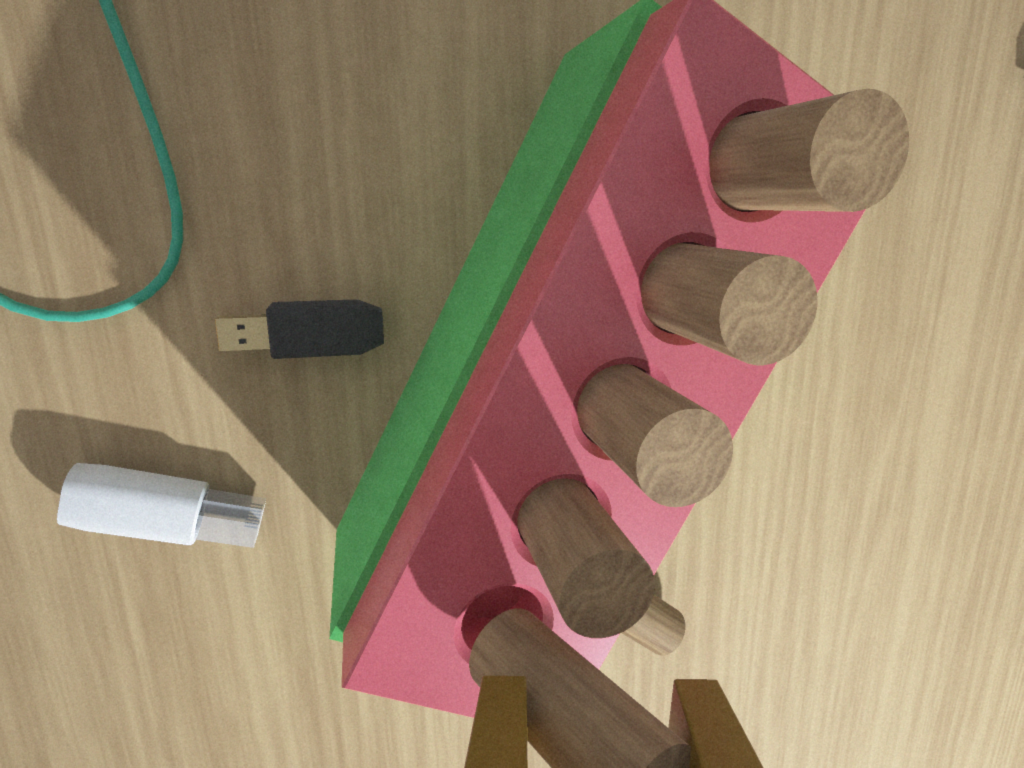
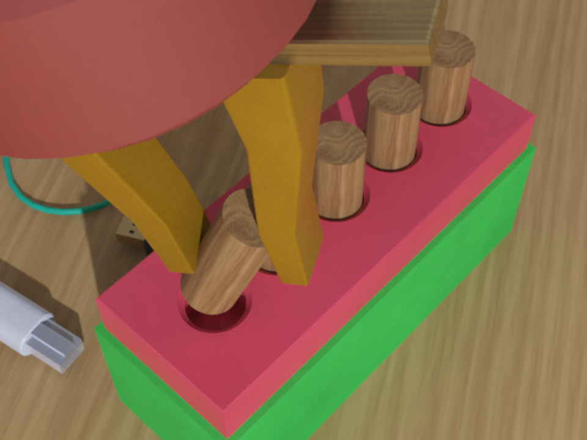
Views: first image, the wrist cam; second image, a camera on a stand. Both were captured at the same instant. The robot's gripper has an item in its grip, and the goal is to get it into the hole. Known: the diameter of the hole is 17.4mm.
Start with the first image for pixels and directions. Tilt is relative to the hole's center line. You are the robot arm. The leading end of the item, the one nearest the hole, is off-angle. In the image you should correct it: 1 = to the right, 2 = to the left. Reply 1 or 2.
1

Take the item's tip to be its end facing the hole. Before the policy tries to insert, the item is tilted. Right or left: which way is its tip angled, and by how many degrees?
Left, 21 degrees

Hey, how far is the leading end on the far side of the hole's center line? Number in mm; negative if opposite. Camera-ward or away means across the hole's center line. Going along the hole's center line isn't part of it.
-0.6

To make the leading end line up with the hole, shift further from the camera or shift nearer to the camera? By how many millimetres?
0.6 mm further

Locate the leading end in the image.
[505, 648]

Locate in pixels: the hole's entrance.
[504, 628]

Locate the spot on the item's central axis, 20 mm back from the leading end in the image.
[572, 713]

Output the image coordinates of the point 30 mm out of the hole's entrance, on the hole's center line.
[547, 751]

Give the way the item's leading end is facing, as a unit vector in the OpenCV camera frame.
[-0.58, -0.21, 0.79]

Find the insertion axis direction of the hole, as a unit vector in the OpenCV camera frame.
[-0.23, -0.28, 0.93]

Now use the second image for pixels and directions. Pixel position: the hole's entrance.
[214, 300]

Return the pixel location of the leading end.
[209, 287]

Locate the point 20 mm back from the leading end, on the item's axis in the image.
[231, 253]

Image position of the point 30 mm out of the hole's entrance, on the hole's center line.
[206, 239]

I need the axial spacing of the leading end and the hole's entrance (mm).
6.1

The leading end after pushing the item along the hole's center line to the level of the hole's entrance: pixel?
[211, 298]

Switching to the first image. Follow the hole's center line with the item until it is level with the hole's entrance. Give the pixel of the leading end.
[498, 628]
